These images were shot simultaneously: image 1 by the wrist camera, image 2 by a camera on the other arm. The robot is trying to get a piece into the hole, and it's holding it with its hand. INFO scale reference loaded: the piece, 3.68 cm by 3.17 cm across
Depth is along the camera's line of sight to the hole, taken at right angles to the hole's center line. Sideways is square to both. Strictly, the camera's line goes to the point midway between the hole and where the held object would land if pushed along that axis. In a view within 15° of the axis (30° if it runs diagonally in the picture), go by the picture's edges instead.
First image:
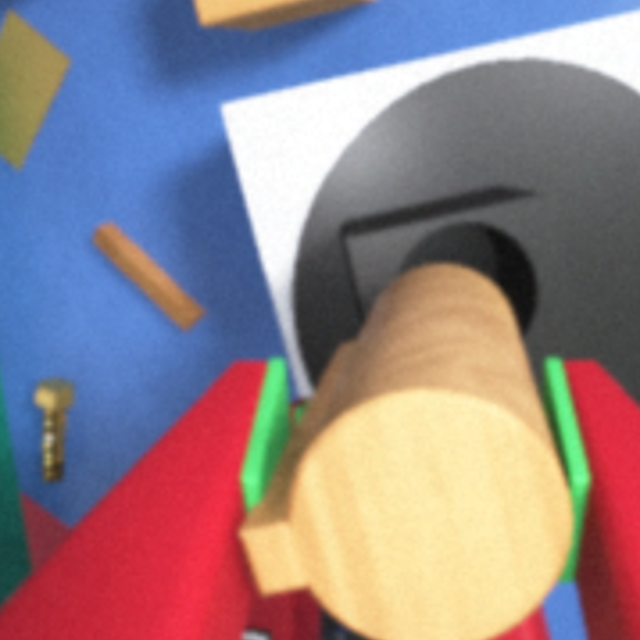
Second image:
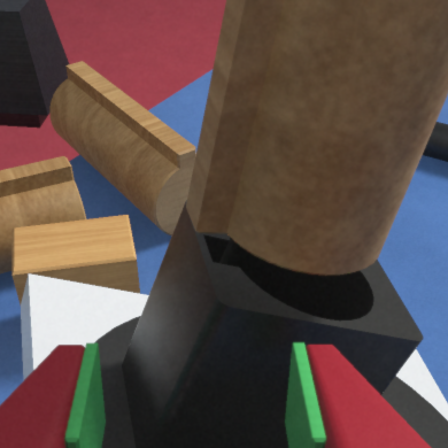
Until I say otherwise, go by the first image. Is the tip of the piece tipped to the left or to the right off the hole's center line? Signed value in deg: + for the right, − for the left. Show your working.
Tip at (441, 339)
50 mm back along its center line: (436, 408)
If it were straight, that would be at (489, 402)
The difference has a component of 51.8 px to the left
At about 6.19 px/mm, that's 51.8 / 6.19 = 8.4 mm
Its tail end leans asin(8.4 / 50) = 10° that way, so its tip points to the right
Answer: 10
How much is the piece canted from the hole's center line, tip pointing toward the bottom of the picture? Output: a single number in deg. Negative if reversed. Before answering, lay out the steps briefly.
Tip at (441, 339)
50 mm back along its center line: (436, 408)
If it were straight, that would be at (489, 402)
The difference has a component of 5.5 px toward the bottom of the picture
At about 6.05 px/mm, that's 5.5 / 6.05 = 0.9 mm
Its tail end leans asin(0.9 / 50) = 1° that way, so its tip points toward the top of the picture
Answer: -1
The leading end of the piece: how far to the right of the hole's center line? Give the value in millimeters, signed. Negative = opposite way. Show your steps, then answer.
Tip at (441, 339), hole at (466, 297)
Gap along the axis ≈ 11.4 mm
Pushed straight in, it lands at (433, 329)
Its miss has a component of 32.6 px to the left
Scale that way ≈ 4.42 px/mm
Offset = 32.6 / 4.42 = 7.4 mm
Answer: -7.4
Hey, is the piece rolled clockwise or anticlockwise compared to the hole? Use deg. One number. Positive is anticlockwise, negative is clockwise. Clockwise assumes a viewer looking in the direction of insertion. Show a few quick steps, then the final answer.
Across its tip, its midline runs from (361, 358) to (523, 320)
Matched to the hole, that would run from (360, 355) to (523, 323)
So it's rolled about 2° anticlockwise
Answer: 2
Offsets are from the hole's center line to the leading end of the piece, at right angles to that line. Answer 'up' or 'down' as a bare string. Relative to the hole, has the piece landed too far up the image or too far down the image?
down
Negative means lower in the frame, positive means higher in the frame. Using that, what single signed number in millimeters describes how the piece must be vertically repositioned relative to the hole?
+7.1 mm
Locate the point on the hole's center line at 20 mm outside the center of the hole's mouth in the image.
(484, 312)
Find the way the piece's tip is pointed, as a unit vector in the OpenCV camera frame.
[0.04, -0.33, 0.94]
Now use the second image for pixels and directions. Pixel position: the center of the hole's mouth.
(302, 268)
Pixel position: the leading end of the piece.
(297, 227)
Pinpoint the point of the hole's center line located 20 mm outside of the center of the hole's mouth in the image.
(350, 182)
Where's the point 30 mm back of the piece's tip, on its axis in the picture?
(351, 60)
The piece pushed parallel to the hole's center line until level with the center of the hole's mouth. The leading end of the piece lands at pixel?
(272, 276)
